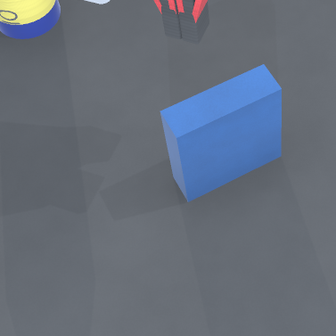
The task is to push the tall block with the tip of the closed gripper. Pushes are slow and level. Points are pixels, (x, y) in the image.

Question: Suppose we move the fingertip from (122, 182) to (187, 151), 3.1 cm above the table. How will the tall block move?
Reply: It slides along with almost no turn.
